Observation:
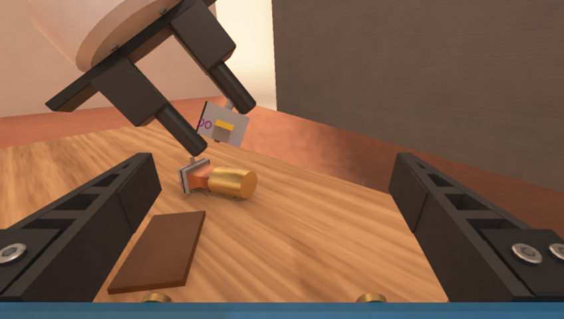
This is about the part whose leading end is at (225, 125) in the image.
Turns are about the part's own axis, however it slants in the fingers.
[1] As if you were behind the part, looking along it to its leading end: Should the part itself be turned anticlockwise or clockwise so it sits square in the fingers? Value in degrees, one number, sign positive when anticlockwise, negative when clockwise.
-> 30

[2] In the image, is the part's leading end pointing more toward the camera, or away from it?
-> Toward
